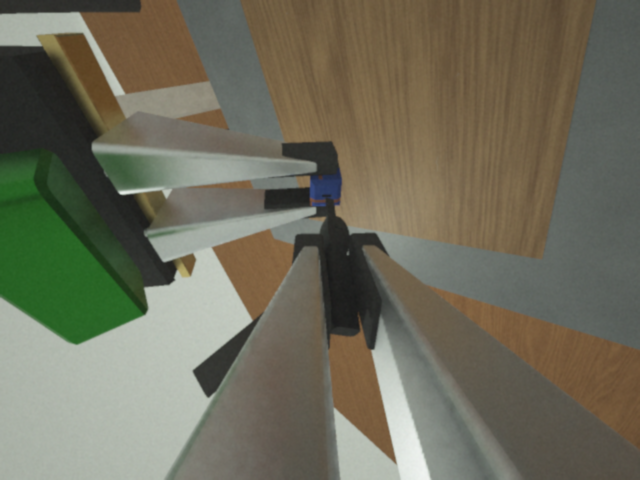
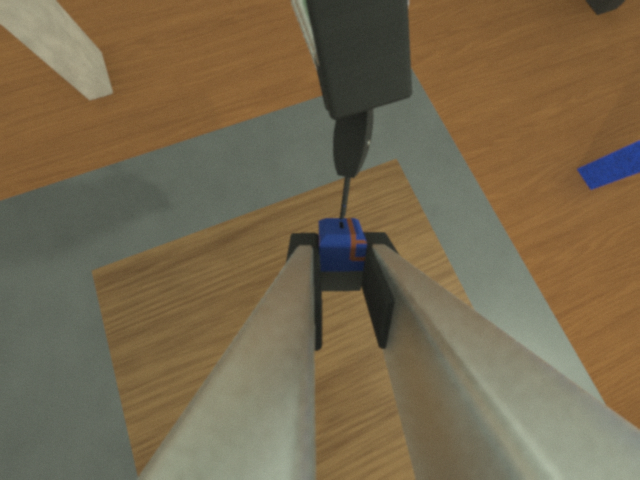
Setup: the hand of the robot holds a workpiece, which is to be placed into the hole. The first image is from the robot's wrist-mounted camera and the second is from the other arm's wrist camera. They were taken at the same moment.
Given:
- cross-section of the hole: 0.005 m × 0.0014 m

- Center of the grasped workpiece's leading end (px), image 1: (329, 199)
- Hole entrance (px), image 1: (326, 195)
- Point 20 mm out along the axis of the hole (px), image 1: (329, 220)
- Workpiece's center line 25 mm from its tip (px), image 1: (333, 234)
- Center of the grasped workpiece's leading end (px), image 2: (342, 216)
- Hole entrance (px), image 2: (341, 225)
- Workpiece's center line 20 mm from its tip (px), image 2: (350, 158)
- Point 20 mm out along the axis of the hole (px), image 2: (344, 168)
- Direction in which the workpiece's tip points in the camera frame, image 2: [-0.07, 0.84, 0.54]
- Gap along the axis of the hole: 2.7 mm
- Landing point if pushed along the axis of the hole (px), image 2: (342, 223)
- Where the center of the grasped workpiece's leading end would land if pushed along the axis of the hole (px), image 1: (329, 196)

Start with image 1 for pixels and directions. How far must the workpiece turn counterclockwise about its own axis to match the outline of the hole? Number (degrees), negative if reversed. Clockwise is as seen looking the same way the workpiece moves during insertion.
+22.8

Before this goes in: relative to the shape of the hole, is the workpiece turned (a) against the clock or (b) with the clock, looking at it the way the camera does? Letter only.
b

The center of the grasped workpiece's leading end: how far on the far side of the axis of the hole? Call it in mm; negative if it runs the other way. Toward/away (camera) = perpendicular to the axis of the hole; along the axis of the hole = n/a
+0.5

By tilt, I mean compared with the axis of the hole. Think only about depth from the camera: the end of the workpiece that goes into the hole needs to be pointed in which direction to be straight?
Away from the camera

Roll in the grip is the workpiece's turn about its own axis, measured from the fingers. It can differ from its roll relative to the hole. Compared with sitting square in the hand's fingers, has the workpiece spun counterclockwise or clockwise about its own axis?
Clockwise
